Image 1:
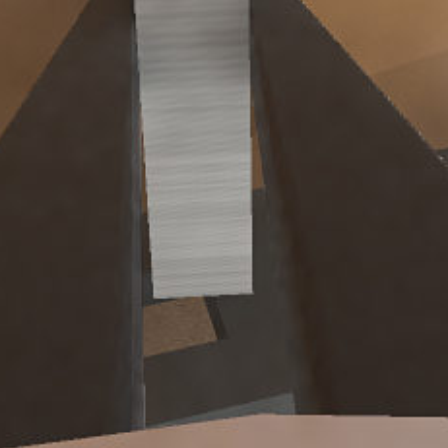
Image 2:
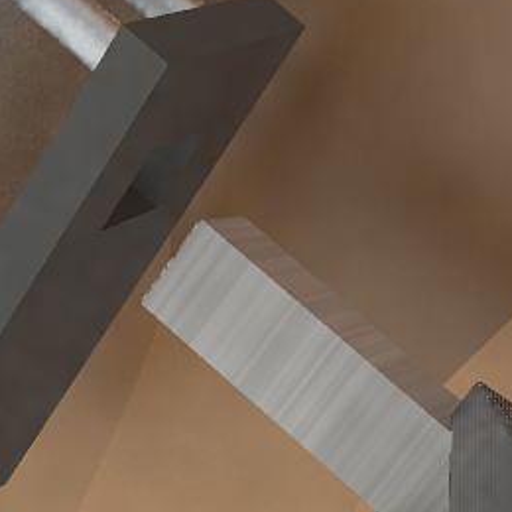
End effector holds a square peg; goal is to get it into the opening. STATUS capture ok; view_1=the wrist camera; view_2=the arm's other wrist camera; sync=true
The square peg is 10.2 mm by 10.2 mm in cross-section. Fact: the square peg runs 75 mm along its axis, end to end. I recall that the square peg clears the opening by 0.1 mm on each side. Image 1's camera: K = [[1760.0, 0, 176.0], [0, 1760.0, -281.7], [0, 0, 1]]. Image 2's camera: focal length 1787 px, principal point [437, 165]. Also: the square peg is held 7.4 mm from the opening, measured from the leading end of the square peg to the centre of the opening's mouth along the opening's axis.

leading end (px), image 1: [200, 257]
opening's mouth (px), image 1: [168, 308]
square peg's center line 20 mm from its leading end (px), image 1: [195, 127]
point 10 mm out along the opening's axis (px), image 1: [166, 246]
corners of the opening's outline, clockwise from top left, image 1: [109, 280], [202, 260], [228, 337], [132, 359]
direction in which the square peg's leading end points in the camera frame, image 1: [0.03, 0.81, 0.58]
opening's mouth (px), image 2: [154, 180]
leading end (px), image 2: [191, 256]
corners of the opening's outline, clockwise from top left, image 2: [152, 149], [207, 130], [157, 208], [100, 231]
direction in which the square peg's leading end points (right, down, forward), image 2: [-0.76, -0.62, 0.21]
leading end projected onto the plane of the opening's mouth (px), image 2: [136, 208]
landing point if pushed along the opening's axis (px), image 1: [201, 302]
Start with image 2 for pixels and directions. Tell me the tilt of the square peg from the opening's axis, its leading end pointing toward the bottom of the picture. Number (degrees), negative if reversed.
1
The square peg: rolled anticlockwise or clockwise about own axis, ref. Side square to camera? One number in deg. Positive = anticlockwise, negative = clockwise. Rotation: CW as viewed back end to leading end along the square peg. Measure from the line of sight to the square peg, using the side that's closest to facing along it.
18
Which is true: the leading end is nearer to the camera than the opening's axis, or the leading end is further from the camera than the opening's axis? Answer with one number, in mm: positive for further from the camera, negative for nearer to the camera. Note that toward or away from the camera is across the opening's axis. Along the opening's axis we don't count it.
1.7
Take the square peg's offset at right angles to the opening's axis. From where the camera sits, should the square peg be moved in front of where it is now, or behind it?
in front
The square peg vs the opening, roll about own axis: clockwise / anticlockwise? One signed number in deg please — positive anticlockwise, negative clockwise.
-12
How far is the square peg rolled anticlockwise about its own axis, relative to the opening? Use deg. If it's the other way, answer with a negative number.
-12
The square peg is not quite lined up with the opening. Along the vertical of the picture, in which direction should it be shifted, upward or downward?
Upward
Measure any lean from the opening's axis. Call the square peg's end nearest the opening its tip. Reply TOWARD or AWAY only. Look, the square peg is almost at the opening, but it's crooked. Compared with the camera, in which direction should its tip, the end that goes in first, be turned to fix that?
TOWARD
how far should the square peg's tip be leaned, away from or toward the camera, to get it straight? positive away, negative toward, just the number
-2°
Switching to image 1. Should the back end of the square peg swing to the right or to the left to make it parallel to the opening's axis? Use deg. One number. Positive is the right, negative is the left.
1
